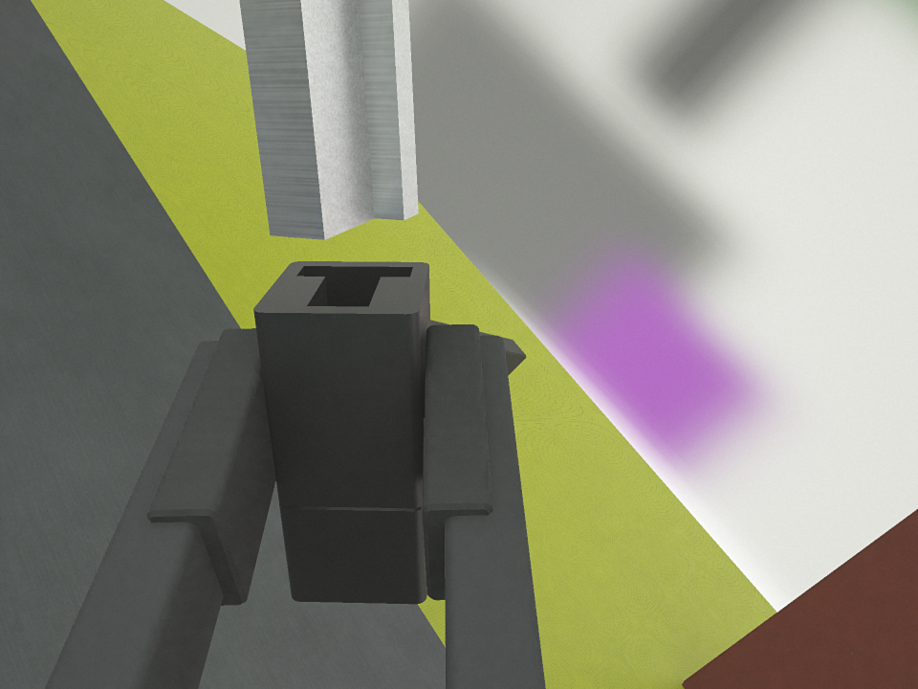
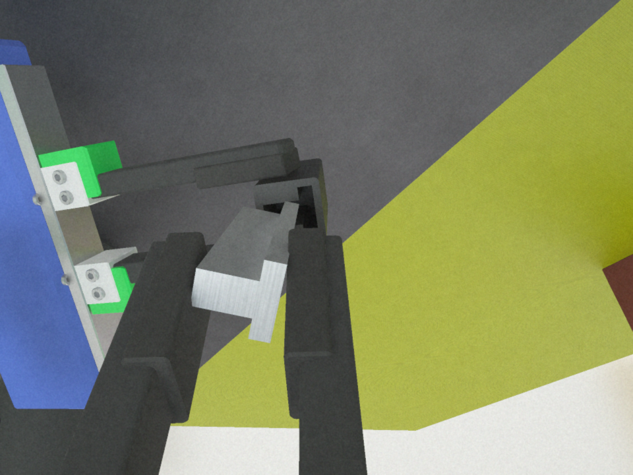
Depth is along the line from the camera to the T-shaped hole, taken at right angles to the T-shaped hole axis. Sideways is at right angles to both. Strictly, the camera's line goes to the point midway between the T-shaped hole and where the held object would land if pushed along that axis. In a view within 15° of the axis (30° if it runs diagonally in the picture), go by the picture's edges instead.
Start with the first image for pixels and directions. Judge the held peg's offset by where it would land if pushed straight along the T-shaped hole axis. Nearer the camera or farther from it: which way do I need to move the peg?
Farther from it.

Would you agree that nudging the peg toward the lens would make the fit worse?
Yes

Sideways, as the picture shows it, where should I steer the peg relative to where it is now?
Further right

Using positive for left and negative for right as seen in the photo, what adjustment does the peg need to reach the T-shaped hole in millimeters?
-1 mm

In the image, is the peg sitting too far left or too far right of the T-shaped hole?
Left

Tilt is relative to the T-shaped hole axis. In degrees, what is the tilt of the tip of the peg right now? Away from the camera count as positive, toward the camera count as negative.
-2°

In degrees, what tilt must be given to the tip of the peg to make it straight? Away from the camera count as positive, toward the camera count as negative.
+2°

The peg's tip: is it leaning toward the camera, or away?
toward
